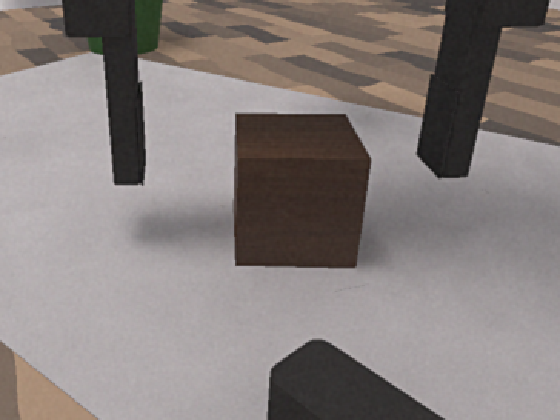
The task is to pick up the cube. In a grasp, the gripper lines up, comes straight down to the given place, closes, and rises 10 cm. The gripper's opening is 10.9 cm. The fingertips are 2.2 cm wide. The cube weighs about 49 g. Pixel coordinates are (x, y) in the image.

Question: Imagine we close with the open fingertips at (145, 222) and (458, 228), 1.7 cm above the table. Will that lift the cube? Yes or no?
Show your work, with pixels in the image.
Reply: Way in: clear.
The fingers overlap it by 2.7 cm from their tips.
Width at the pads: 4.3 cm
Once gripped, the pads press on it head-on.
Weight: about 49 g
Center of mass: (292, 186), 1.9 cm horizontally from the middle of where it's gripped
The pads can hold that.
Answer: Yes
